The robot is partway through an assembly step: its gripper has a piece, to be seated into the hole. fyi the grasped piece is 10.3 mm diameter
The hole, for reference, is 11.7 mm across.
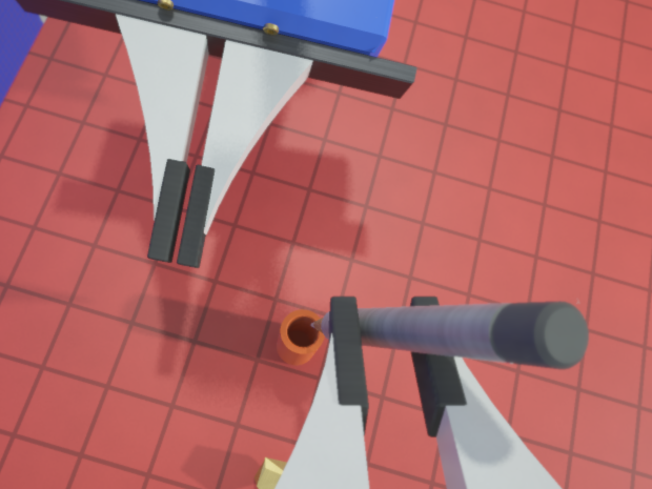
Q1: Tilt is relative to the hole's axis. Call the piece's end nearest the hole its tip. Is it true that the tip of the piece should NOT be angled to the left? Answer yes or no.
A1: yes
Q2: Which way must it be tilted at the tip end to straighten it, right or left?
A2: right
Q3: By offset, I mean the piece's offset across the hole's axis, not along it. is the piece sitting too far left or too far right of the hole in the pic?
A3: too far right
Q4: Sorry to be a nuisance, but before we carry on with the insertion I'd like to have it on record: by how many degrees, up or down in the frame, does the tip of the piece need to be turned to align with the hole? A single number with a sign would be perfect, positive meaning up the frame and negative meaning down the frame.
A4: -11°
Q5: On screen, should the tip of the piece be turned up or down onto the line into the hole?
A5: down
